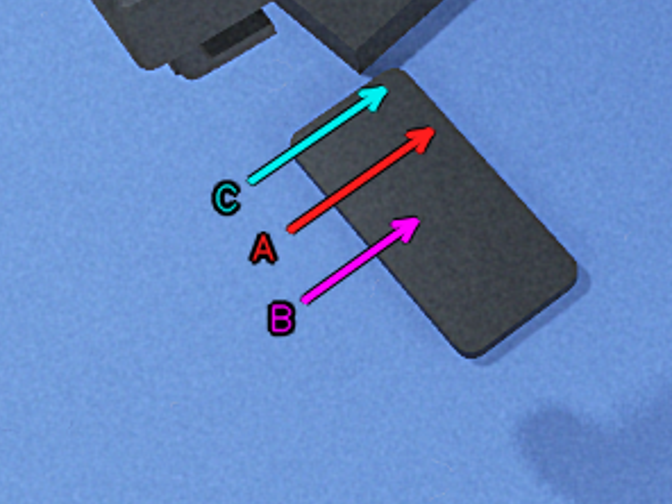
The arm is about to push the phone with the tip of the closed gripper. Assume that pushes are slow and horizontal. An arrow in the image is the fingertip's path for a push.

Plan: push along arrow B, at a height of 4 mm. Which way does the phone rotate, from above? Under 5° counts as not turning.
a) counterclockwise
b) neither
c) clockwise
b
